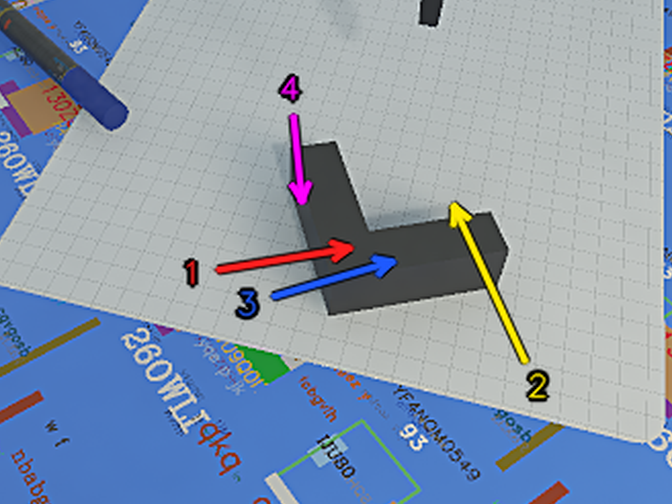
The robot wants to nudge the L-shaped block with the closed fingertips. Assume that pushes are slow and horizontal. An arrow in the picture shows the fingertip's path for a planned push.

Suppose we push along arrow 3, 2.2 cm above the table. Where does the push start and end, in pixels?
From (274, 296) to (392, 261)

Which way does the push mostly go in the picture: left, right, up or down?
right

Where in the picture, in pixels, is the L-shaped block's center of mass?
(373, 239)

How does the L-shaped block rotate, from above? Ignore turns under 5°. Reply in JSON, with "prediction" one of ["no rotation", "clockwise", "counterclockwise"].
{"prediction": "counterclockwise"}
